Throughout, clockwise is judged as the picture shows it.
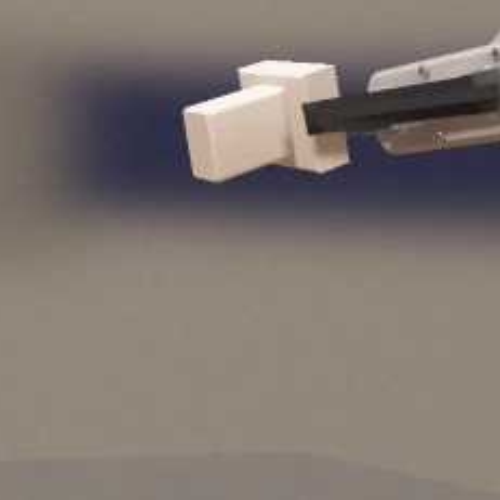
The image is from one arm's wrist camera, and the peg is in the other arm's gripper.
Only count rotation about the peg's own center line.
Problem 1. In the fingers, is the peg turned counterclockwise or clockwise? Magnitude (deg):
14° clockwise
